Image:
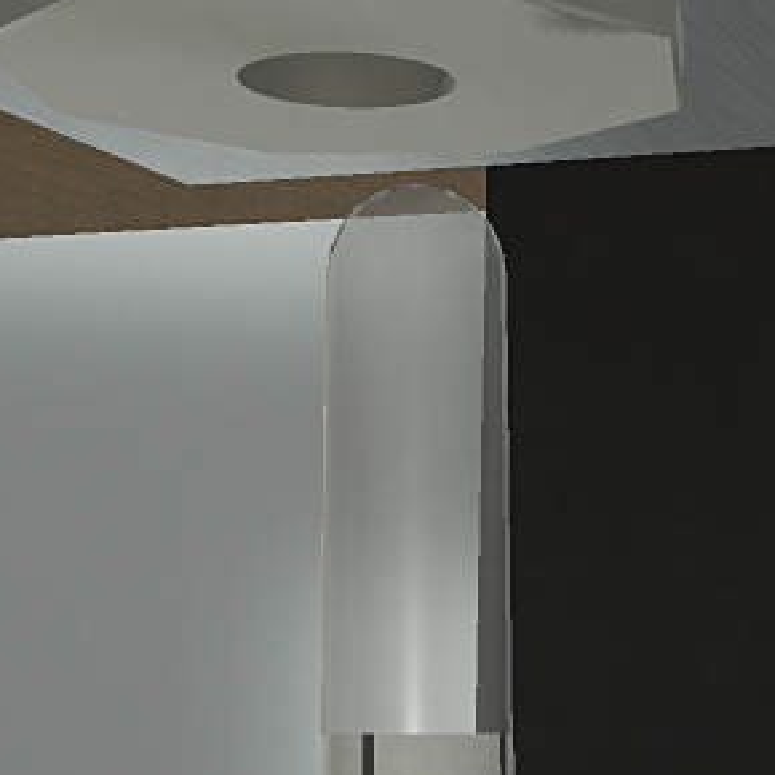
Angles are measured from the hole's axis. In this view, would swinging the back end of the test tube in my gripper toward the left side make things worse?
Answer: No
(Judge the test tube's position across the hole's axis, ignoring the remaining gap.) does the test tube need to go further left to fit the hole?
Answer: yes
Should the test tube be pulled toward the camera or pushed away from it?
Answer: pushed
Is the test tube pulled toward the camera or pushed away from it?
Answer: pulled
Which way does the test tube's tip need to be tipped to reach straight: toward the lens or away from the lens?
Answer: Toward the lens, by 3°.
